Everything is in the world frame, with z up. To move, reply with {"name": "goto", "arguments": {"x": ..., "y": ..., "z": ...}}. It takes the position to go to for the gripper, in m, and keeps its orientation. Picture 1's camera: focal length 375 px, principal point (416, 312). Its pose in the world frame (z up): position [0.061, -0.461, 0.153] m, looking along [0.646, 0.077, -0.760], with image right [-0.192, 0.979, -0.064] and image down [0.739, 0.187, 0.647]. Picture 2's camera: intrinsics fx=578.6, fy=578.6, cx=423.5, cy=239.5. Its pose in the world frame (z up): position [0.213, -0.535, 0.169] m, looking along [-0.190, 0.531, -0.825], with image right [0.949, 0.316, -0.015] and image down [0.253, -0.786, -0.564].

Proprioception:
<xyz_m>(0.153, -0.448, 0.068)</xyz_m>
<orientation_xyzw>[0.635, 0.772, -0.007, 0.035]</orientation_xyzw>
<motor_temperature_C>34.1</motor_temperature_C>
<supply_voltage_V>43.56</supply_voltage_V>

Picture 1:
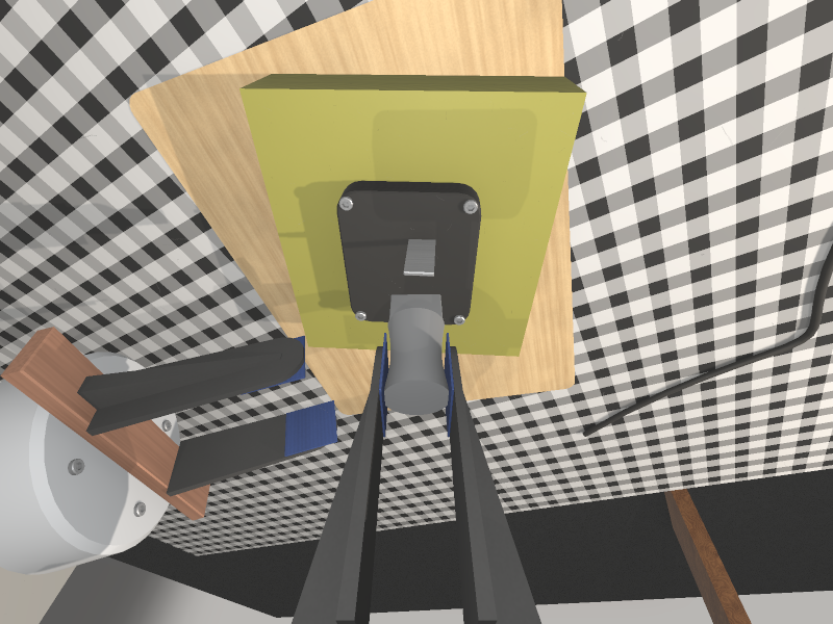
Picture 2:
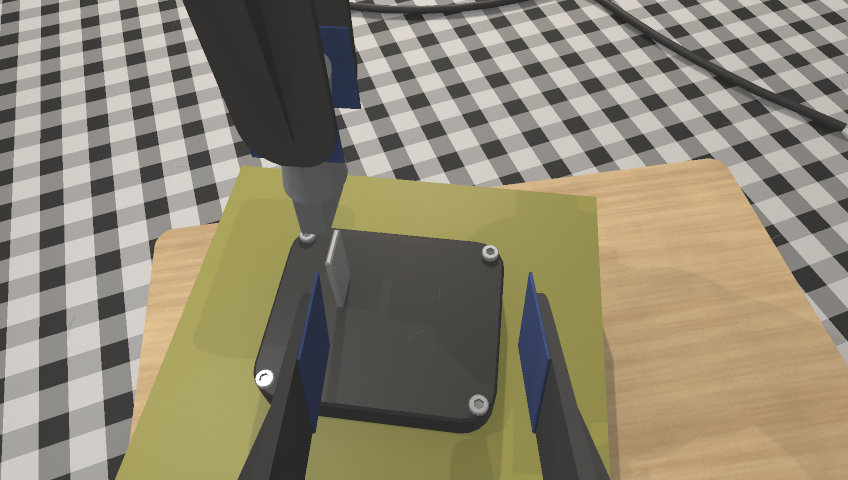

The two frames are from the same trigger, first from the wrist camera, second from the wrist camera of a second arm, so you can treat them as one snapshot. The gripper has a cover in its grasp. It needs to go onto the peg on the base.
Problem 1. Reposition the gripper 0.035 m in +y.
{"name": "goto", "arguments": {"x": 0.153, "y": -0.413, "z": 0.068}}
